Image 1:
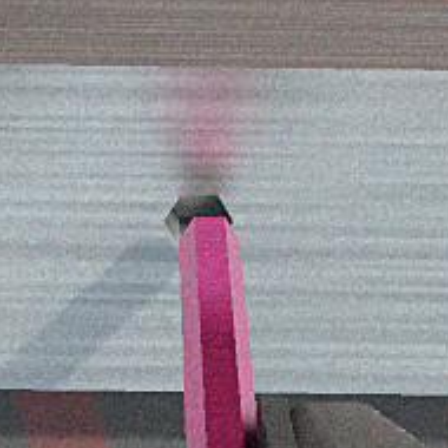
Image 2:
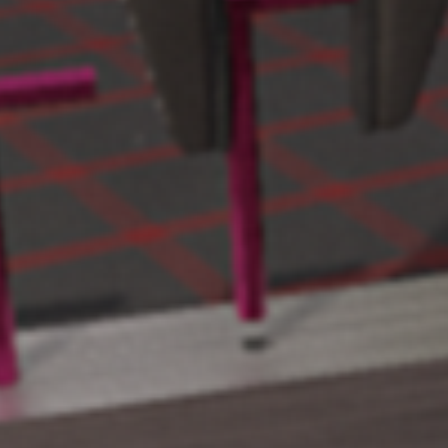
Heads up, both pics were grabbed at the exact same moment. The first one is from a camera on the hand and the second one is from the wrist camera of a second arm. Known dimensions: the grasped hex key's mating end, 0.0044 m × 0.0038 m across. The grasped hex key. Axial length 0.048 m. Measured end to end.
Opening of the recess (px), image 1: [198, 221]
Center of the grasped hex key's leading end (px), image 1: [208, 238]
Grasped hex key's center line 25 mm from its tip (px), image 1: [220, 417]
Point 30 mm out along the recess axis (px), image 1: [212, 440]
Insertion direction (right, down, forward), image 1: [0.00, -0.46, 0.89]
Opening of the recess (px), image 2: [257, 344]
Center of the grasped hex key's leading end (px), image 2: [252, 317]
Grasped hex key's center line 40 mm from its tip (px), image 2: [236, 41]
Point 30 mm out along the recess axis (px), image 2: [244, 142]
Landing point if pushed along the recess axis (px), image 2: [254, 347]
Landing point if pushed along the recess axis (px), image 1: [206, 211]

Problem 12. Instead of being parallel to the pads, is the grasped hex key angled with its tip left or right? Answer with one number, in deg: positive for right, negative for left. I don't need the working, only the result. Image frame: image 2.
-0.3

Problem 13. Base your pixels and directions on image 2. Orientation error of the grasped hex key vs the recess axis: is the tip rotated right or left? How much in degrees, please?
Left, 0.4 deg

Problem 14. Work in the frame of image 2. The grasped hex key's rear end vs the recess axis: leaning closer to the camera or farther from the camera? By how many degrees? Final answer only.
Closer, 1.1 deg

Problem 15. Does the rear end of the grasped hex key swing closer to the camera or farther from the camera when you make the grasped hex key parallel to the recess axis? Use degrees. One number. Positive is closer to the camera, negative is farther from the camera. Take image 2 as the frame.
-1.1
